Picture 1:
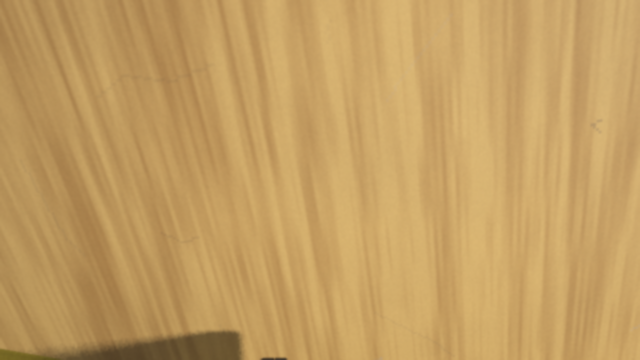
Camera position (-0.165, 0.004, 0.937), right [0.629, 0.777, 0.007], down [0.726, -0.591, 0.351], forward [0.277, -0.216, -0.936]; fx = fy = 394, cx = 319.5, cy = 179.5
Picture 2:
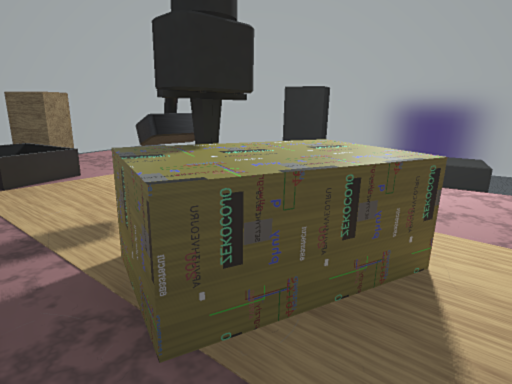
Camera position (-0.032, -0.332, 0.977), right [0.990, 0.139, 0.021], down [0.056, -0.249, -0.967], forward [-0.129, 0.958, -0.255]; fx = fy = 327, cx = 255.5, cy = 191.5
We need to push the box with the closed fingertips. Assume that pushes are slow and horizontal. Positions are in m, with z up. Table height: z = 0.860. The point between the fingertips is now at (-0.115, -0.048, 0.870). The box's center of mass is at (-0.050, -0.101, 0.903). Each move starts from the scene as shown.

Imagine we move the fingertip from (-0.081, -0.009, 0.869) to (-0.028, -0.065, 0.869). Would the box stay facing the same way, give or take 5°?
No.

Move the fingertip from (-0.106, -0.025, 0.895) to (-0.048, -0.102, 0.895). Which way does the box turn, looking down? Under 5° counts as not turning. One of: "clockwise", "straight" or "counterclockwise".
straight

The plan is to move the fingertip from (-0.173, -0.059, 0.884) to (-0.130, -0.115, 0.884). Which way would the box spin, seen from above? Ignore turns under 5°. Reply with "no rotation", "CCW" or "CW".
CCW
